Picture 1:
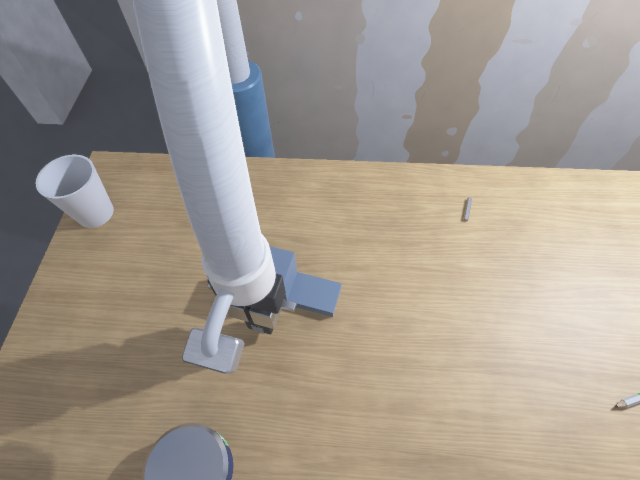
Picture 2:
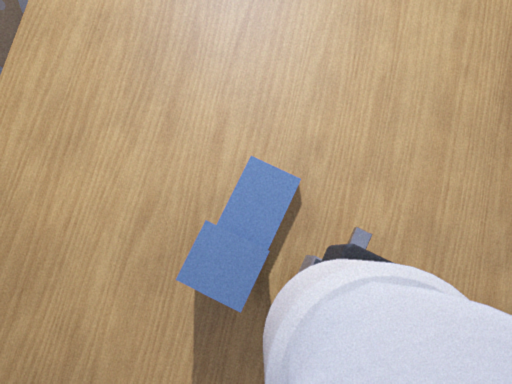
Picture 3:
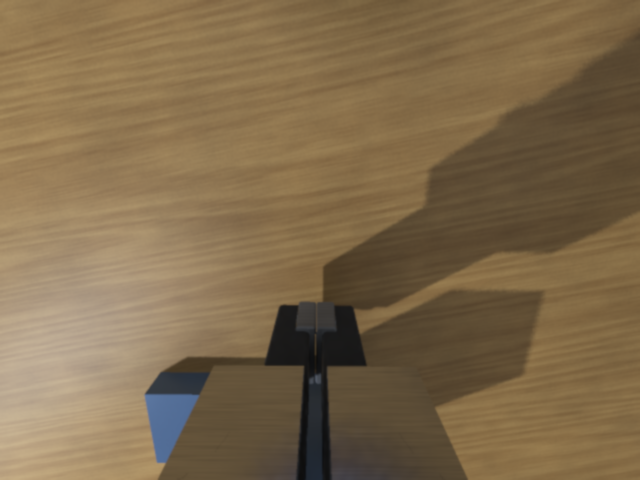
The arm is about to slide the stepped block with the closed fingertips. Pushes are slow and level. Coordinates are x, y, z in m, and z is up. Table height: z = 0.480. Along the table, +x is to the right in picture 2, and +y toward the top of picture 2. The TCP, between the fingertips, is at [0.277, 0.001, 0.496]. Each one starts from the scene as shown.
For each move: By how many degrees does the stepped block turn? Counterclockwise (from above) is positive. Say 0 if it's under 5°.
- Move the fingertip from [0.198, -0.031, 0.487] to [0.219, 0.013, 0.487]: 0
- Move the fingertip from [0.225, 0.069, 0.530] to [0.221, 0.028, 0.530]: 22
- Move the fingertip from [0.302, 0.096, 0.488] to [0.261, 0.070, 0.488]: 21
